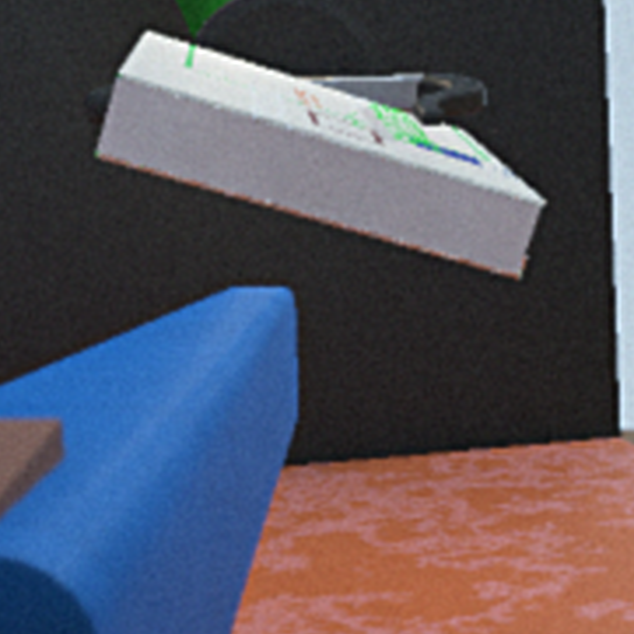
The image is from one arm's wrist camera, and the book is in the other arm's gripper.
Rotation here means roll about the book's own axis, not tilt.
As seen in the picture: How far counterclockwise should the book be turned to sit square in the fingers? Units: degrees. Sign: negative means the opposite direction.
19
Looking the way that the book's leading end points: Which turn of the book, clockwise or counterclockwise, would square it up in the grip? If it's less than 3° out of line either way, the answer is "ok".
Clockwise
